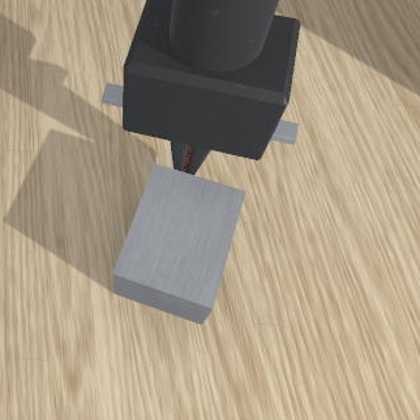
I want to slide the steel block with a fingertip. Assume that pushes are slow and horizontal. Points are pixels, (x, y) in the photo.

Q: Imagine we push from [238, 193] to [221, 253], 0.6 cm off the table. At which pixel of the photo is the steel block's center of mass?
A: [178, 243]

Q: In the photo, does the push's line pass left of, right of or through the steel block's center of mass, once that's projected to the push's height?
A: Right of it

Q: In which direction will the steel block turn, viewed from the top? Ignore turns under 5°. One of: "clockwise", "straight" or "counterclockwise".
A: clockwise
